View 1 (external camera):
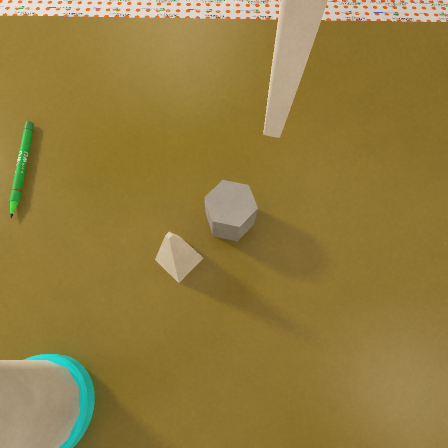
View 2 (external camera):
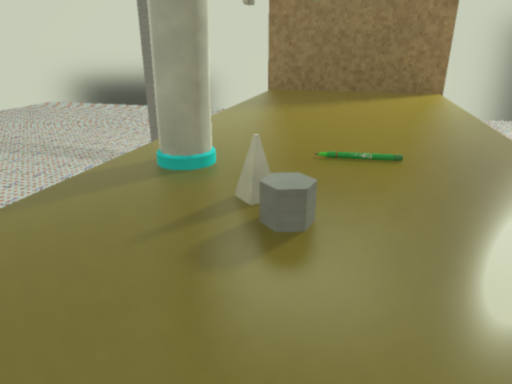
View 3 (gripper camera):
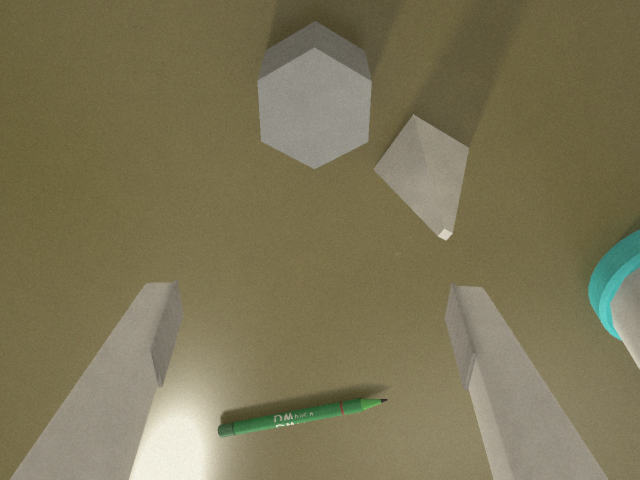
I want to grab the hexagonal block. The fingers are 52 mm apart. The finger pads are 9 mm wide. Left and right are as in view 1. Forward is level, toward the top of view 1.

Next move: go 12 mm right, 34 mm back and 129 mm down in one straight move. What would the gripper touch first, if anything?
Nothing
